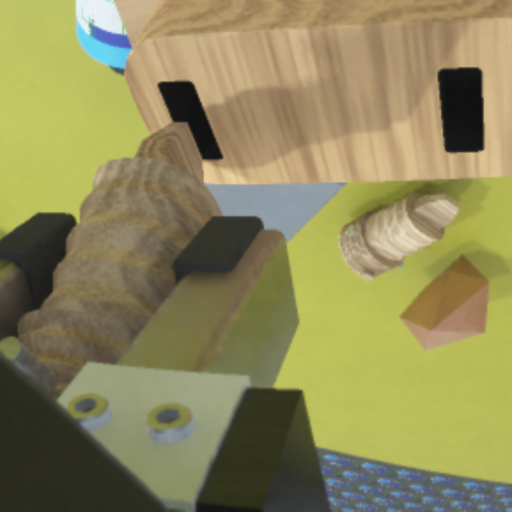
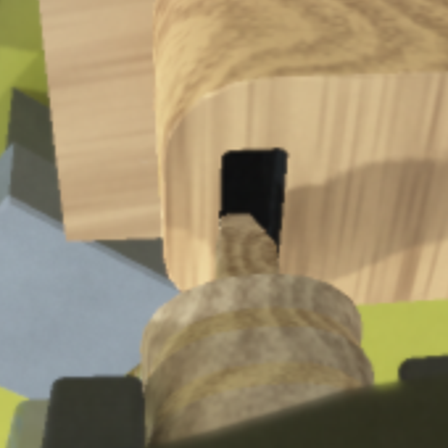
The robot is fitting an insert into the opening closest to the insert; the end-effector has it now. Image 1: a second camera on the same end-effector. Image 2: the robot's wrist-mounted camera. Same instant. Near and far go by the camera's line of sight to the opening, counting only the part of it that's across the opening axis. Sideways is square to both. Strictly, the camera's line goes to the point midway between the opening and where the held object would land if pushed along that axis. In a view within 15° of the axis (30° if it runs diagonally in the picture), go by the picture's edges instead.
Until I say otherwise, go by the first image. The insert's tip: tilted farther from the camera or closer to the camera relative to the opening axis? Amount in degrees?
Farther, 1°
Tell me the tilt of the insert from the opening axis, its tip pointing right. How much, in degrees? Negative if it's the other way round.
+1
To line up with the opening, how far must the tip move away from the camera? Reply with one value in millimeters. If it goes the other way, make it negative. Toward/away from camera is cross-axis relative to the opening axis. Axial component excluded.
-4
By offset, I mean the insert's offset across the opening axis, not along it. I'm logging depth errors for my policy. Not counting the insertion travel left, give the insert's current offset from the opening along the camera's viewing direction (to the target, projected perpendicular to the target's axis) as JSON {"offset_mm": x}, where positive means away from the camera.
{"offset_mm": 4}
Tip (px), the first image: (187, 142)
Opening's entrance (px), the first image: (191, 122)
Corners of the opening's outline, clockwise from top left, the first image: (155, 82), (192, 80), (224, 159), (190, 160)
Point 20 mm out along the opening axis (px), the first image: (159, 214)
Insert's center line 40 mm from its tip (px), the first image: (122, 343)
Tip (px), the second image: (234, 247)
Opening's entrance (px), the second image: (251, 215)
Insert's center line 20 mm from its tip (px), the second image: (254, 394)
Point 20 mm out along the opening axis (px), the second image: (273, 364)
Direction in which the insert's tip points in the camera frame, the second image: [-0.05, -0.65, 0.76]
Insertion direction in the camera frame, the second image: [-0.05, -0.67, 0.74]
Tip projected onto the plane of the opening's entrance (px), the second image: (233, 239)
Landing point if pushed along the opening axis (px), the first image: (188, 138)
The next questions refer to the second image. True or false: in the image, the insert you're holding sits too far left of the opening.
True
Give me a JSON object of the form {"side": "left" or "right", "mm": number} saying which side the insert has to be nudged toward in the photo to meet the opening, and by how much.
{"side": "right", "mm": 2}
